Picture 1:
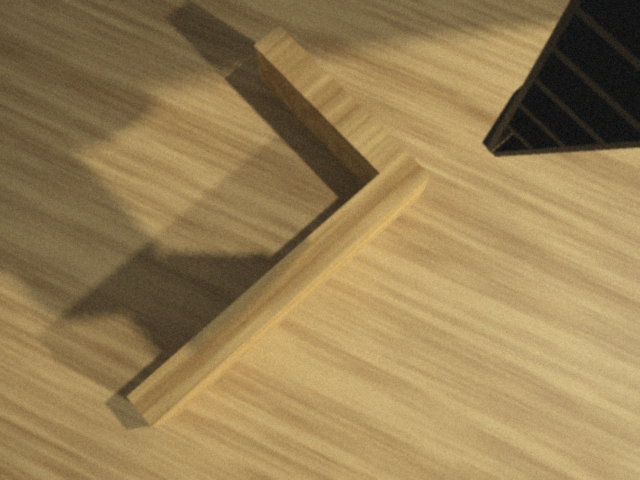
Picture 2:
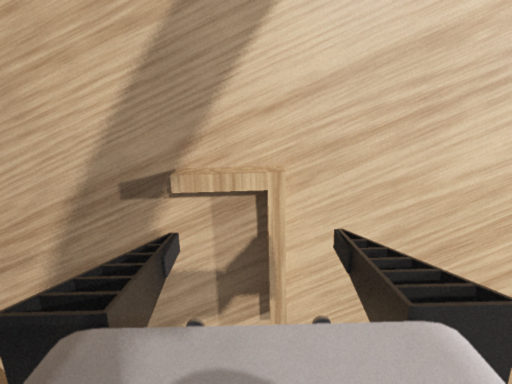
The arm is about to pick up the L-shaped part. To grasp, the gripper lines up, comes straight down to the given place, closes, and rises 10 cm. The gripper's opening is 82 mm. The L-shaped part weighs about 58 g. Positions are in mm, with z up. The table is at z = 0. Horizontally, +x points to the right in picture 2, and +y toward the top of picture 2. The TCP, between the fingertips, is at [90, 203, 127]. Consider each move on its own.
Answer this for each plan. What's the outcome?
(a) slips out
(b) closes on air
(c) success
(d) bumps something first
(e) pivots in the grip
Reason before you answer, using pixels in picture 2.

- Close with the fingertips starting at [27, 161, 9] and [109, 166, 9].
Open fingertips: [186, 229] and [276, 223]
Their height above the table: 9 mm
Way in: a finger hits the L-shaped part at [278, 226].
Answer: d

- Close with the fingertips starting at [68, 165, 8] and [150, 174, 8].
Open fingertips: [231, 225] and [321, 215]
Their height above the table: 8 mm
Way in: clear.
The fingers overlap it by 21 mm from their tips.
Width at the pads: 14 mm
Once gripped, the pads press on it head-on.
Weight: about 58 g
Center of mass: [257, 224], 16 mm horizontally from the middle of where it's gripped
The pads can hold that.
Answer: c
